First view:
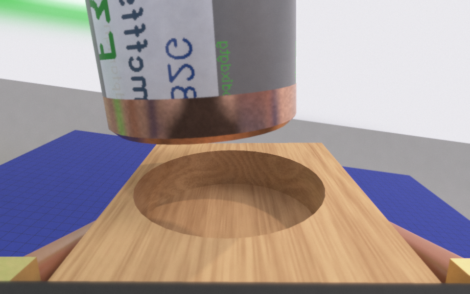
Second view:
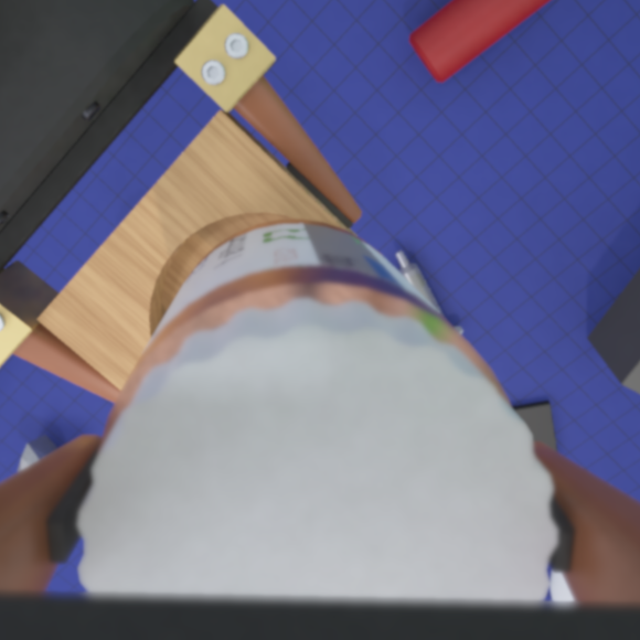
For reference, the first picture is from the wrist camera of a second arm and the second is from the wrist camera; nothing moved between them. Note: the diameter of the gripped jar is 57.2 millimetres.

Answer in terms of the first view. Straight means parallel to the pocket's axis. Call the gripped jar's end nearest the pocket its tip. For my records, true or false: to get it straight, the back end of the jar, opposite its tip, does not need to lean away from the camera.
True
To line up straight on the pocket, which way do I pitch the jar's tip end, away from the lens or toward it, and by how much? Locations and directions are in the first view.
Away from the lens, 3°
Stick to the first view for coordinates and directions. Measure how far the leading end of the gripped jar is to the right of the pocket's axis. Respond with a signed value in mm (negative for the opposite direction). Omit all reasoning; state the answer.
-7.3
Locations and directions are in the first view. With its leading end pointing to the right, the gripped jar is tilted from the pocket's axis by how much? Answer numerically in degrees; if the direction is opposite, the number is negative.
+3
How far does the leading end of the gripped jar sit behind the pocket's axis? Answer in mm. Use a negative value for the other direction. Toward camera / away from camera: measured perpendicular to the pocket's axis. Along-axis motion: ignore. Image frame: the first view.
+5.8
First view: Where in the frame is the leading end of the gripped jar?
x=205, y=121
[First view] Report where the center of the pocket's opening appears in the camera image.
x=229, y=181
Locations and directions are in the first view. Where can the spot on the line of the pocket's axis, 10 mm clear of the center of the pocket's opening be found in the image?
x=229, y=152
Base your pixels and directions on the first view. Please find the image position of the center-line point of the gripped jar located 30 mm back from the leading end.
x=196, y=19
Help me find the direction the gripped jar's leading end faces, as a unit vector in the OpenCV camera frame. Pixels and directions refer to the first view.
[0.06, 0.96, 0.29]
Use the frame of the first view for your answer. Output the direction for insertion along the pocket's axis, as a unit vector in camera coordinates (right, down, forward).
[0.01, 0.94, 0.33]
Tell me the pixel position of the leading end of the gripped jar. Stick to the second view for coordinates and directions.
x=293, y=338
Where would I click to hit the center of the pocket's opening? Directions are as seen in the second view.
x=260, y=325
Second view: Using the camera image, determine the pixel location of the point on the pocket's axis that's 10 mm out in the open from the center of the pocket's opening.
x=257, y=336
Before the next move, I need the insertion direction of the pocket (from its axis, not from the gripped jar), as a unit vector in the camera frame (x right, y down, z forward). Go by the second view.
[0.02, -0.25, 0.97]
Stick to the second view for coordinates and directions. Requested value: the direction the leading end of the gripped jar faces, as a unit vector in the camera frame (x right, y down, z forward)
[-0.04, -0.24, 0.97]
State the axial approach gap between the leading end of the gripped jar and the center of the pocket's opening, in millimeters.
18.8 mm
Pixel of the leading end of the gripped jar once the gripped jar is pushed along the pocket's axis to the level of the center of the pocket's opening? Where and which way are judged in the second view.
x=295, y=318
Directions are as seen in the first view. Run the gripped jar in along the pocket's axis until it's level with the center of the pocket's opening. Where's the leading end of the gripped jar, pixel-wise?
x=207, y=174
